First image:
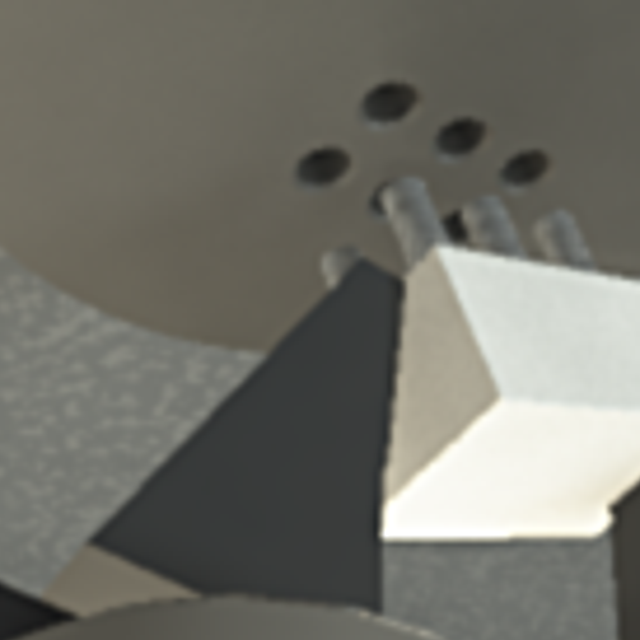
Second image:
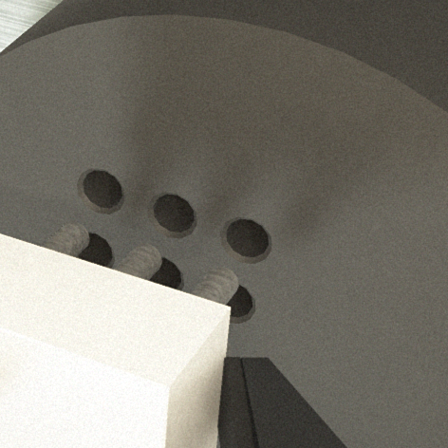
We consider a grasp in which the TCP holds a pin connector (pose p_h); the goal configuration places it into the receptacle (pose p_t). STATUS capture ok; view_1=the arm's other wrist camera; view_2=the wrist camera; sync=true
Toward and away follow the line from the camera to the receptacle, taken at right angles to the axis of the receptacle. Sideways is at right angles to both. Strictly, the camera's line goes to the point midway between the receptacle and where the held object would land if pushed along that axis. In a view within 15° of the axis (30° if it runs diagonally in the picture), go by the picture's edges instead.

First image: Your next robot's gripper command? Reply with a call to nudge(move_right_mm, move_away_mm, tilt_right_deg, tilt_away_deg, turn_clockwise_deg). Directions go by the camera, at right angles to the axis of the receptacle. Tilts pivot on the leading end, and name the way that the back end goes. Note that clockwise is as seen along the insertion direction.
nudge(0.5, 1.1, -3, -5, 7)
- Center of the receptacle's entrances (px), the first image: [429, 171]
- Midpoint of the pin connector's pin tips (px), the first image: [450, 240]
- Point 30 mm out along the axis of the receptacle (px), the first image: [502, 368]
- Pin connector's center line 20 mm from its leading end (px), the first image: [512, 381]
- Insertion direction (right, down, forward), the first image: [-0.30, -0.76, 0.57]
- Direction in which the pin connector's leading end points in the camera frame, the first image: [-0.37, -0.78, 0.50]
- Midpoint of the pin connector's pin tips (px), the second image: [145, 290]
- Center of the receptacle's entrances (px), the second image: [165, 247]
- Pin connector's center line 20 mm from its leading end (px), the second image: [80, 364]
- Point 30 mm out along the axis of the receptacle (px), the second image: [89, 357]
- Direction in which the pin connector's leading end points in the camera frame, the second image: [0.49, -0.50, 0.72]
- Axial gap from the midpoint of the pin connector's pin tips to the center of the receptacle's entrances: 12 mm
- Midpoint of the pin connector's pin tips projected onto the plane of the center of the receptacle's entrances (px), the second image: [173, 250]
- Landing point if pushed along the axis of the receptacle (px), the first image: [423, 167]
